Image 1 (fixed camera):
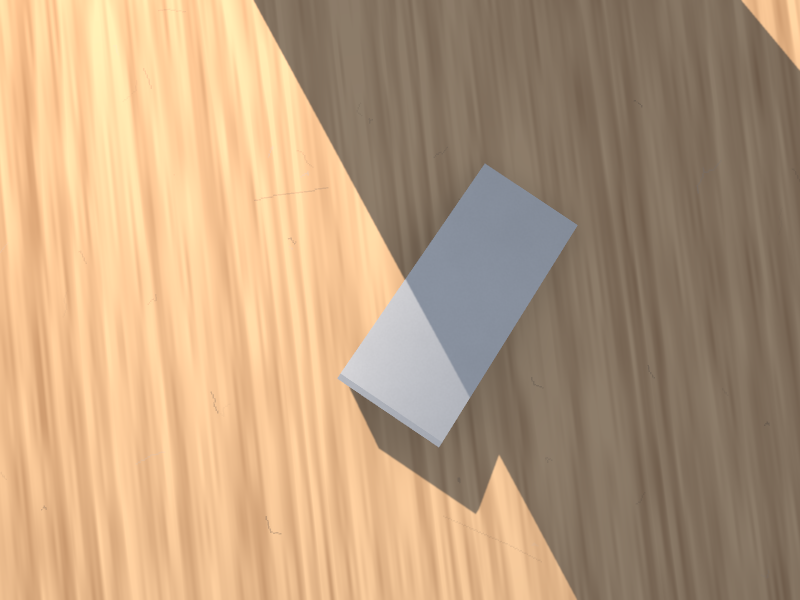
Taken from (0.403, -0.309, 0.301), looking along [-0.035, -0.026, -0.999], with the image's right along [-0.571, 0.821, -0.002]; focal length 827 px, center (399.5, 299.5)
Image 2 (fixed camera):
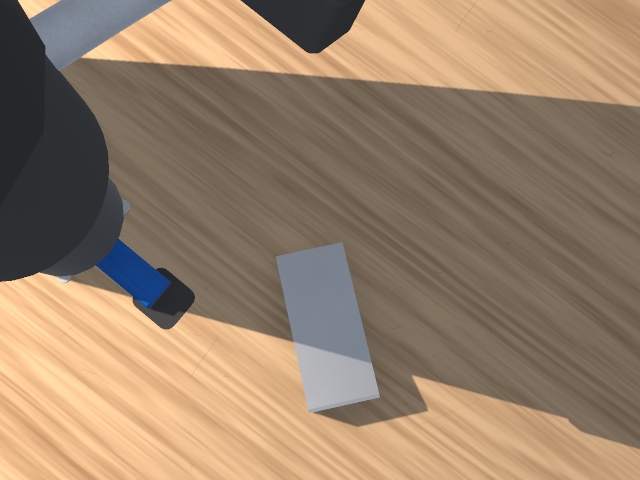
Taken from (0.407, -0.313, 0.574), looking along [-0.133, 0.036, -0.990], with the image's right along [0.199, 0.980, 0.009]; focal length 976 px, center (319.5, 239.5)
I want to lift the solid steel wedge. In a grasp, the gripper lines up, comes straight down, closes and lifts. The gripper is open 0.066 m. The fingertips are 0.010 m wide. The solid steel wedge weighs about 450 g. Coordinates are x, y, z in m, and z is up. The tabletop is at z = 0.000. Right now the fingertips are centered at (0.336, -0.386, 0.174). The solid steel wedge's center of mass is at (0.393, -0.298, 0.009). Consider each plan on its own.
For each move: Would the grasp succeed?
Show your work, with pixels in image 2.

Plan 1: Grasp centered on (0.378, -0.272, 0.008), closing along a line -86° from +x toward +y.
Open fingertips: (314, 326) and (423, 296)
Their height above the table: 0.008 m
Way in: a finger hits the solid steel wedge at (304, 337).
Answer: No

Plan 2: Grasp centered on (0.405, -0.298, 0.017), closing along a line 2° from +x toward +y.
Open fingertips: (323, 310) and (350, 424)
Their height above the table: 0.017 m
Way in: clear.
The fingers overlap it by 0.010 m from their tips.
They meet a corner or a slope.
That's too steep for friction to hold.
Answer: No
